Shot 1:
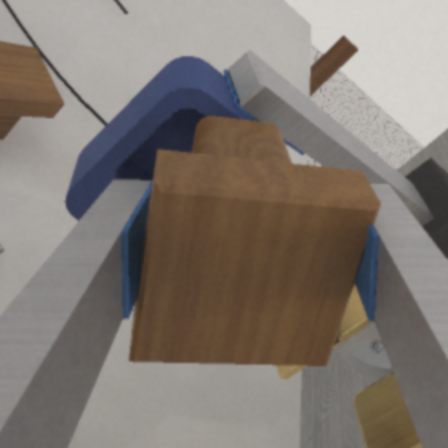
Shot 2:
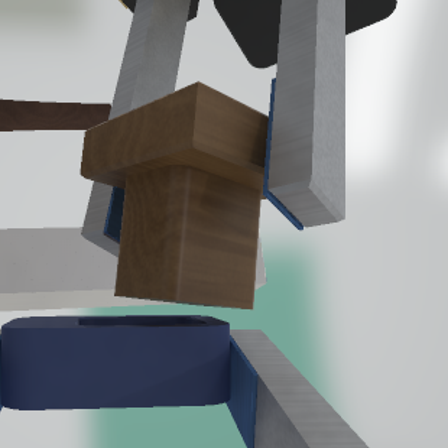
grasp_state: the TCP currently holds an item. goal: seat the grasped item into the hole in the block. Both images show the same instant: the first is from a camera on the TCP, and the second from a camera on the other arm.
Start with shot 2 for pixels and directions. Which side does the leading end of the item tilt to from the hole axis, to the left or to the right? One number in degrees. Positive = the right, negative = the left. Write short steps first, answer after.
Leading end at [184, 302]
30 mm back along its center line: [194, 176]
If it were straight, that would be at [183, 174]
The difference has a component of 12.4 px to the right
At about 4.25 px/mm, that's 12.4 / 4.25 = 2.9 mm
Its tail end leans asin(2.9 / 30) = 6° that way, so its leading end points to the left
Answer: -6
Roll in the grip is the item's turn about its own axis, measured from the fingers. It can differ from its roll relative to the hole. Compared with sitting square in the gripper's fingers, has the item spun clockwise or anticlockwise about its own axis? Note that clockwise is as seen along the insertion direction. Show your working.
Across its leading end, its midline runs from [135, 297] to [225, 307]
Square in the fingers, that would run from [143, 297] to [217, 307]
So it's rolled about 10° clockwise
Answer: clockwise
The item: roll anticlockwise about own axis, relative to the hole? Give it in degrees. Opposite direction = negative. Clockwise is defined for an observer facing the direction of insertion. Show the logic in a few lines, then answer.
Across its leading end, its midline runs from [135, 297] to [225, 307]
Matched to the hole, that would run from [123, 296] to [244, 308]
So it's rolled about 33° anticlockwise
Answer: +33
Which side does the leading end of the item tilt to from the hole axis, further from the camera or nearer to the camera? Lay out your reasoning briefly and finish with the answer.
Leading end at [184, 302]
30 mm back along its center line: [194, 176]
If it were straight, that would be at [183, 174]
The difference has a component of 1.9 px further from the camera
At about 0.9 px/mm, that's 1.9 / 0.9 = 2.1 mm
Its tail end leans asin(2.1 / 30) = 4° that way, so its leading end points nearer to the camera
Answer: nearer
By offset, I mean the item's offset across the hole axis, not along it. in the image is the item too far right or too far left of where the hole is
too far right
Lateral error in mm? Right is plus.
10.7 mm
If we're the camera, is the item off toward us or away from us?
toward us
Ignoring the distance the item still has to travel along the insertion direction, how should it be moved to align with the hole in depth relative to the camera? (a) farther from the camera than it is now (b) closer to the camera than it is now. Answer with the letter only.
a
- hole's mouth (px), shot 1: [180, 164]
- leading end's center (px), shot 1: [231, 169]
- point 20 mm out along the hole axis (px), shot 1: [178, 219]
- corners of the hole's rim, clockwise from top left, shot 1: [108, 177], [185, 102], [251, 151], [175, 218]
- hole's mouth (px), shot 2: [139, 320]
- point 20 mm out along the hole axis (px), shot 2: [138, 239]
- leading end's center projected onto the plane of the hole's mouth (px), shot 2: [184, 323]
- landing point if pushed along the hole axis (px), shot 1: [230, 158]
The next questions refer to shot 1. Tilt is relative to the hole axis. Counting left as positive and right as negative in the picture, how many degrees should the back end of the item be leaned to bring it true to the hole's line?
2°
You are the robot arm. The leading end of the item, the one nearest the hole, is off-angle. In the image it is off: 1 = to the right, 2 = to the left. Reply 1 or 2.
2
